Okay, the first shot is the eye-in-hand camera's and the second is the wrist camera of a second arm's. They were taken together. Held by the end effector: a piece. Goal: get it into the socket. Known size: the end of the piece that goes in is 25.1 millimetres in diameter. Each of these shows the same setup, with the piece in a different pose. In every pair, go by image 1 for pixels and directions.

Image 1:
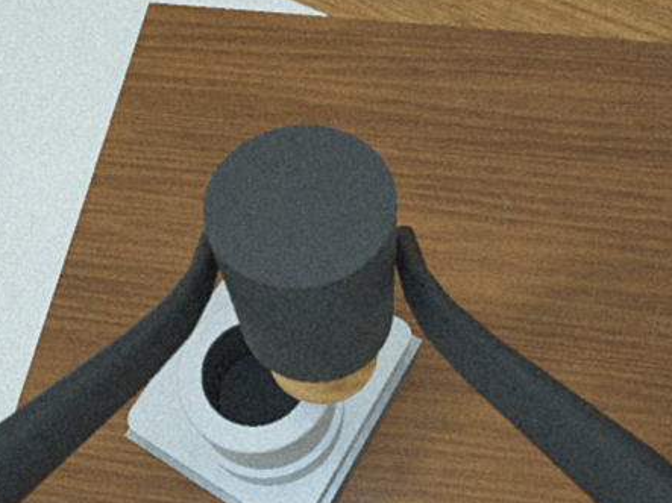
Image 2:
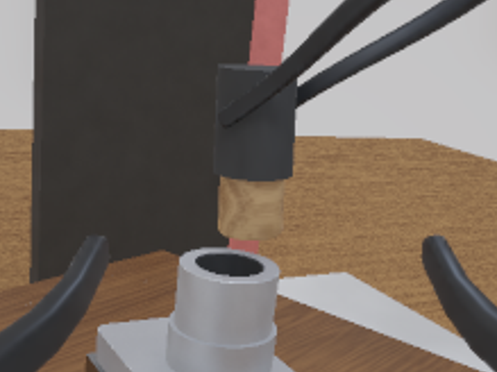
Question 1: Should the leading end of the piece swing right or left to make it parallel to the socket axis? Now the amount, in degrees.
1° left

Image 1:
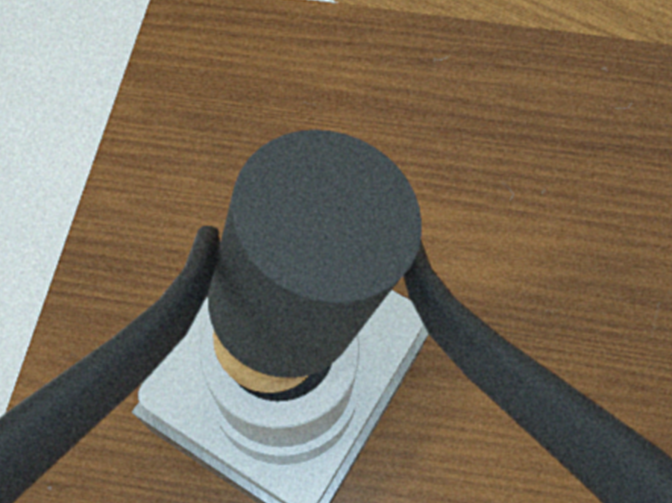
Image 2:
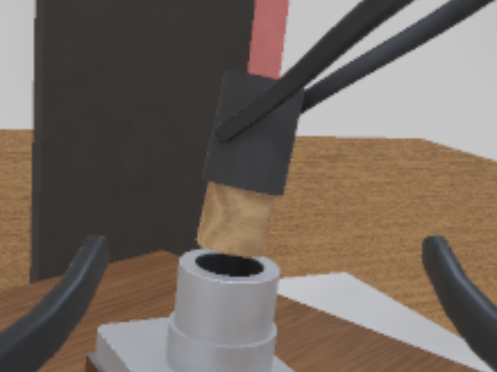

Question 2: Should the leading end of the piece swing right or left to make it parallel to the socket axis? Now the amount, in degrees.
11° right

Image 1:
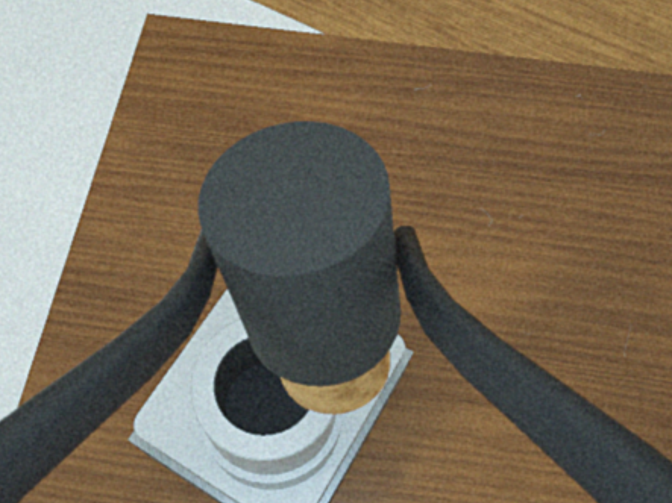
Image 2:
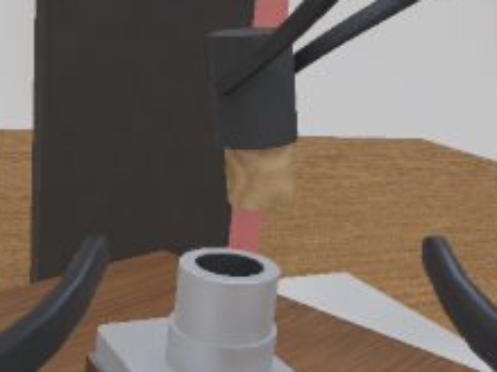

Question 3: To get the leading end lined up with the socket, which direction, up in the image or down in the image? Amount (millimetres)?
1.3 mm up

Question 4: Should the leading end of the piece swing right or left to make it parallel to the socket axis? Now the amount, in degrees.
8° left

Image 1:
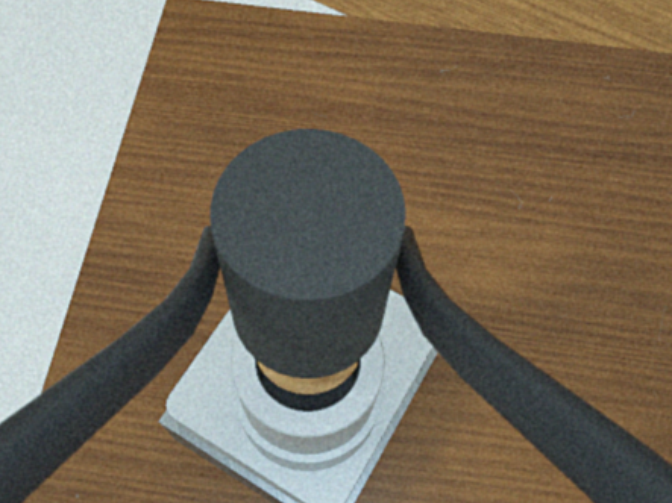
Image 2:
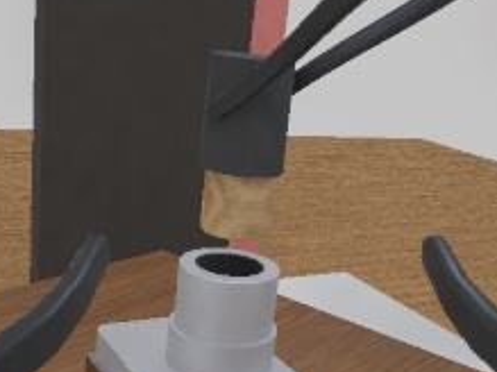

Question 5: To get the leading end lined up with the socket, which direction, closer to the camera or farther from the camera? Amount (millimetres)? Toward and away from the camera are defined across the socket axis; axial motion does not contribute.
0.0 mm

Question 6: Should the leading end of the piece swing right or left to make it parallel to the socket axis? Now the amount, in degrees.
0°

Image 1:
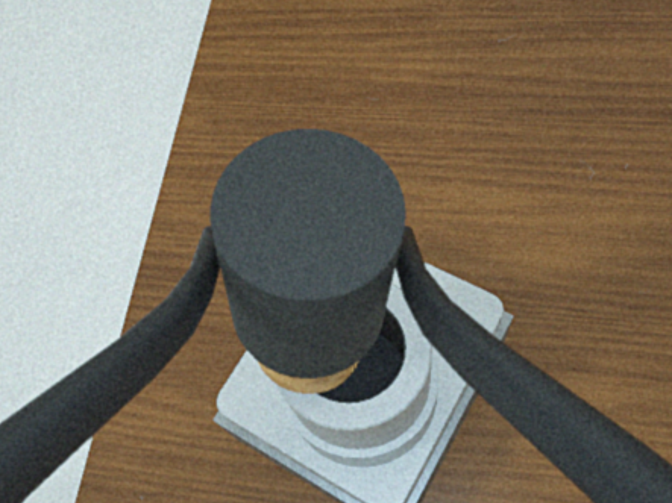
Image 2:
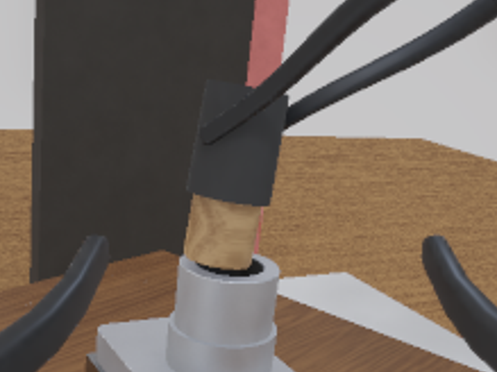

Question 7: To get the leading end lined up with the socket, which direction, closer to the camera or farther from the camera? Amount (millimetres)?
3.5 mm closer

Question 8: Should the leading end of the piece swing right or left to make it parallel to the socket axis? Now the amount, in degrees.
8° right
